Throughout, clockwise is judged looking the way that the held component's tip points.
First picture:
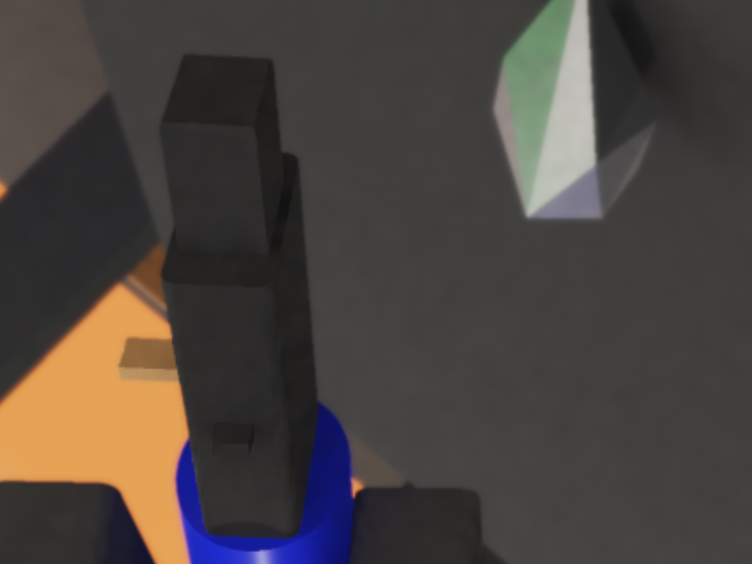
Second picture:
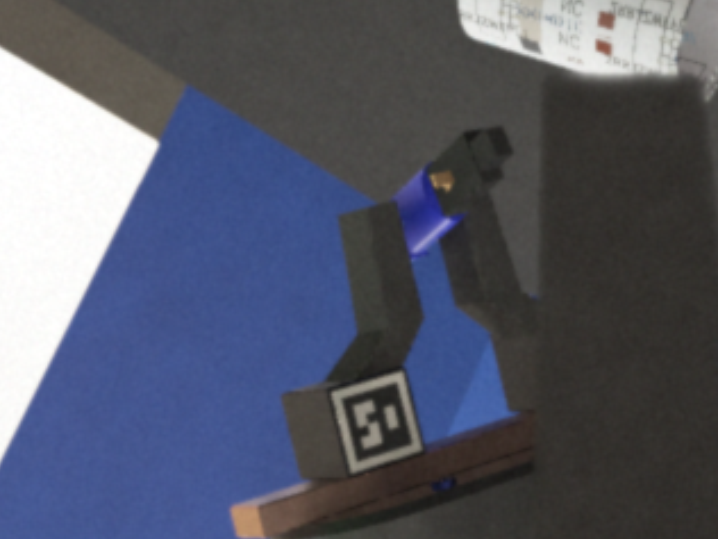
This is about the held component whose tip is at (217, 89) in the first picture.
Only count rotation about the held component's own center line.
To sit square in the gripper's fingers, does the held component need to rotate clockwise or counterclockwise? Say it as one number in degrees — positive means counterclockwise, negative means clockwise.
0.0
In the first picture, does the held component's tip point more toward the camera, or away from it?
Toward
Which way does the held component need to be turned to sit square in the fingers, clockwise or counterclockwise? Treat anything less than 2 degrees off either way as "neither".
neither
